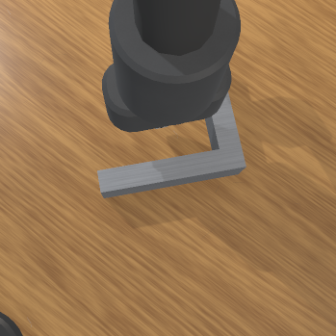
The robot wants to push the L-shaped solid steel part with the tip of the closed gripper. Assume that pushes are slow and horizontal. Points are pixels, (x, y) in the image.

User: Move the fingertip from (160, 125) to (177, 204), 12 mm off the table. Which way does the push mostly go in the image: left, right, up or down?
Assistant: down

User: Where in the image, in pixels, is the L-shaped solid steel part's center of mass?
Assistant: (190, 143)

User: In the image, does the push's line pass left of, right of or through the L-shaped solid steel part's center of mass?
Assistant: Left of it

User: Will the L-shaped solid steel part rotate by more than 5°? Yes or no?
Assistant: Yes
